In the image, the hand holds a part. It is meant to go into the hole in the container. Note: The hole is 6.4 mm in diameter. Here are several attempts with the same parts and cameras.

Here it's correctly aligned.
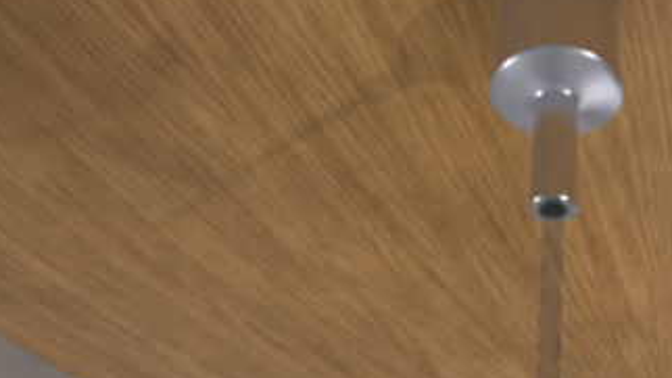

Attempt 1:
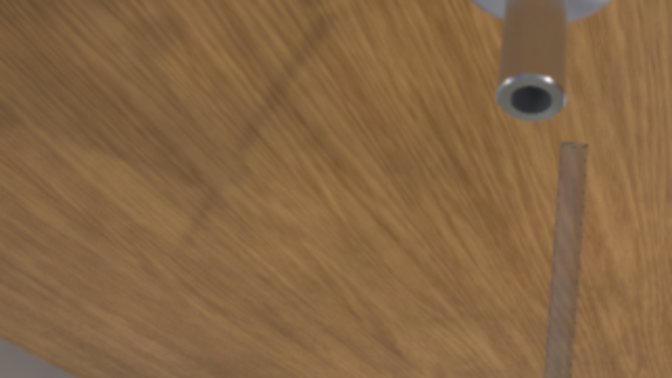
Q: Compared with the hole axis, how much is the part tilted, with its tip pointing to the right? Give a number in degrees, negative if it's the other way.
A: 2
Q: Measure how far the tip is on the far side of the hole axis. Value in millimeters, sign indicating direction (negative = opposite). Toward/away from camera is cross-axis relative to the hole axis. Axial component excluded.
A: 6.6
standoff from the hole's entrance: 3.2 mm

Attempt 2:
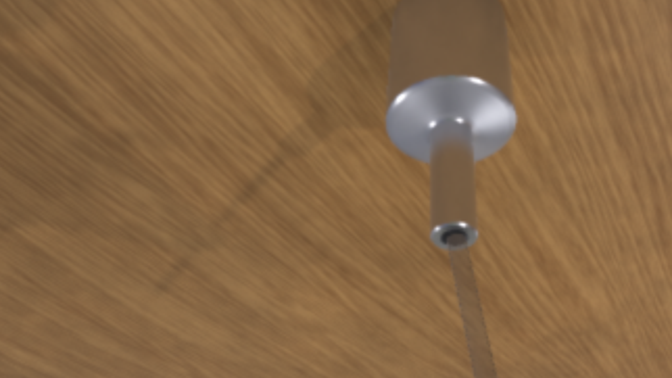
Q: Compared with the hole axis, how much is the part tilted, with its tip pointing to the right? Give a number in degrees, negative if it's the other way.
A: -8
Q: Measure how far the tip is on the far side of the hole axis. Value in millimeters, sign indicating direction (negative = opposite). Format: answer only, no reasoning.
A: -1.2
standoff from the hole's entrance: 1.3 mm

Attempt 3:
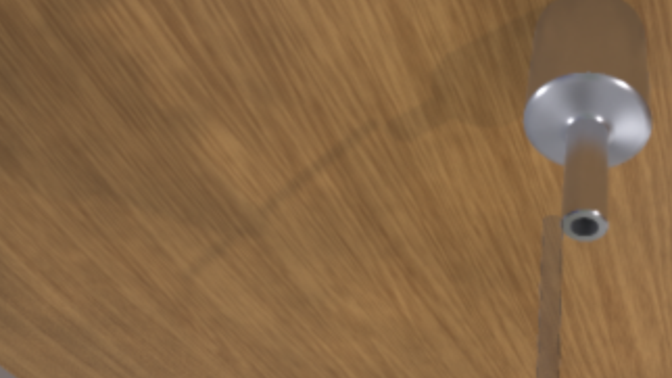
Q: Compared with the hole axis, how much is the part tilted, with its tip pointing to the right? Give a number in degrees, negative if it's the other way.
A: -2
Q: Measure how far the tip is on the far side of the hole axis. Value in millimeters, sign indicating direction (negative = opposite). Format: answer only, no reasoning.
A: -4.0
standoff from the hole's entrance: 2.3 mm
